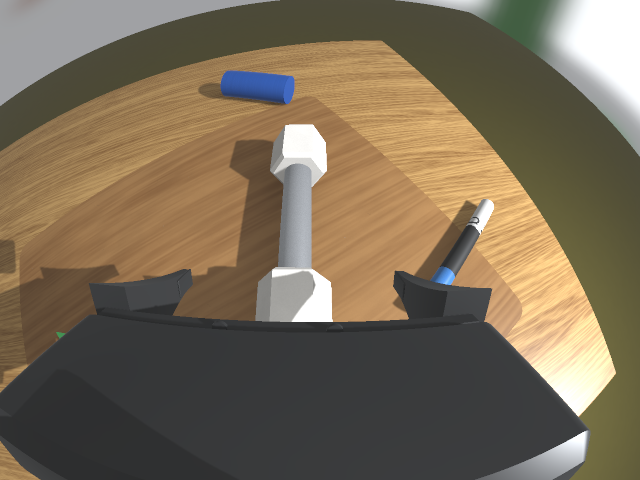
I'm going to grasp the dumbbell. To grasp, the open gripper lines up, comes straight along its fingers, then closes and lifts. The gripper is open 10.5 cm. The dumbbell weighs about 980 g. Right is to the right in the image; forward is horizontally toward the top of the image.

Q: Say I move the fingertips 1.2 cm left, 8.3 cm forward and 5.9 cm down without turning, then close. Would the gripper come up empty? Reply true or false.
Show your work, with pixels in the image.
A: Open fingertips: [224, 212] and [349, 212]
Their height above the table: 1.8 cm
Way in: clear.
The fingers overlap it by 2.7 cm from their tips.
Width at the pads: 2.3 cm
Once gripped, the pads press on it head-on.
Weight: about 980 g
Center of mass: [296, 219]
The pads can hold that.
Answer: false

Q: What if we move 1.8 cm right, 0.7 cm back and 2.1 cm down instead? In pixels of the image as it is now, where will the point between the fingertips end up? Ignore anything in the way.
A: [325, 305]

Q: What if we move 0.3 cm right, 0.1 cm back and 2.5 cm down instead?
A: [299, 297]

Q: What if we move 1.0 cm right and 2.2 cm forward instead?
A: [311, 240]

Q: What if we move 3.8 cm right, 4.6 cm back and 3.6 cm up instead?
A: [391, 365]
